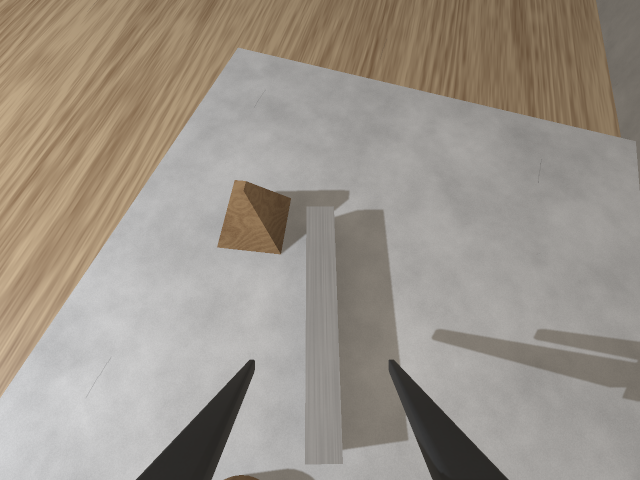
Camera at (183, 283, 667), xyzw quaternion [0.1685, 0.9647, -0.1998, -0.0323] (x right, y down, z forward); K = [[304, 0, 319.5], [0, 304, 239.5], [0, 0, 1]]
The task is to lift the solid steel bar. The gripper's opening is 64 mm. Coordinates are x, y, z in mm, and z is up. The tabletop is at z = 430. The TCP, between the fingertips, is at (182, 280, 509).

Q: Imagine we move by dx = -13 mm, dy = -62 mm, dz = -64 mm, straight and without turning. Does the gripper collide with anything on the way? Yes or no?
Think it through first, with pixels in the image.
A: Path of the gripper's tip: (321, 364) to (309, 276)
Height above the table: 79 mm to 15 mm
Nothing is in the way.
Answer: No
